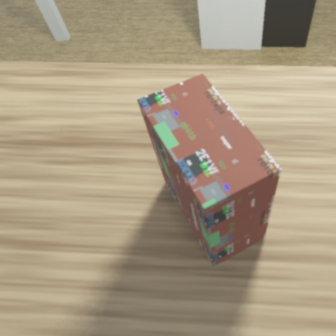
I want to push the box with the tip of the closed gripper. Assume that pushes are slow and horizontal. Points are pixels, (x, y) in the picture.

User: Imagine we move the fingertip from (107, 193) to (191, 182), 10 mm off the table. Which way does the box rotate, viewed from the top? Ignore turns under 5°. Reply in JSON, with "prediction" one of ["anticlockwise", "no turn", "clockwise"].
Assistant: {"prediction": "clockwise"}
